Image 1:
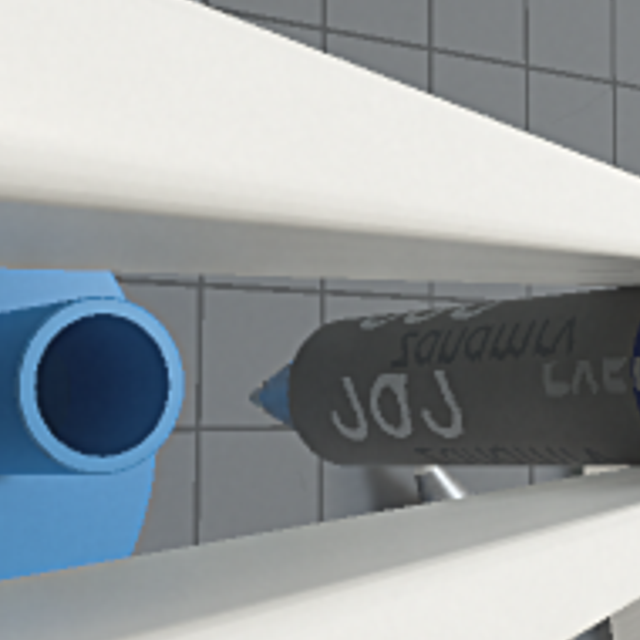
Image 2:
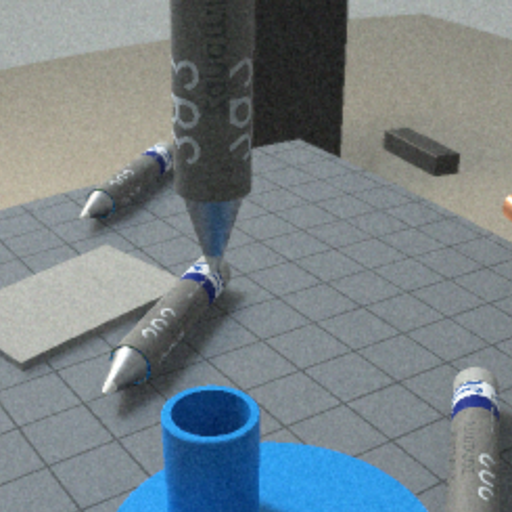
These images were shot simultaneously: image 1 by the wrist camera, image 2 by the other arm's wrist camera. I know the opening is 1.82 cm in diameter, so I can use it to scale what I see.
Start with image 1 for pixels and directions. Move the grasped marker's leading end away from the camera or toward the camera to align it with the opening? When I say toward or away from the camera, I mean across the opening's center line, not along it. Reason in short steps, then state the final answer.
Image 1: leading end at (255, 397), opening at (104, 385)
Image 2: leading end at (214, 272), opening at (210, 412)
Let g be the gap along the axis, d the offset away from image 1's camera, and s the offset downward in image 1
s ≈ 2.9 mm
In image 1 it looks 16.1 mm out along the axis: 0.43 g + 0.9 d - 0.01 s = 16.1
In image 2 it looks 29.2 mm out along the axis: 0.81 g + 0.47 d + 0.34 s = 29.2
Solving: g = 33.8 mm, d = 1.8 mm
Answer: Toward

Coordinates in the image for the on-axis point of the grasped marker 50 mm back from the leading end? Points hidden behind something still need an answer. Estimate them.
(544, 380)

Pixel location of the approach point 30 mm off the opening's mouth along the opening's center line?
(224, 374)

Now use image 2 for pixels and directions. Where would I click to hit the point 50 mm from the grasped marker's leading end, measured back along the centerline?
(212, 36)

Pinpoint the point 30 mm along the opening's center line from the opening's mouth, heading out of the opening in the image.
(208, 295)

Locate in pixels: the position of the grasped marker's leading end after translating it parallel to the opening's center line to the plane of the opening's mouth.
(216, 404)

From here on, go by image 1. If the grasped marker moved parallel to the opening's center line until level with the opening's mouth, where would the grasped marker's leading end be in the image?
(117, 406)
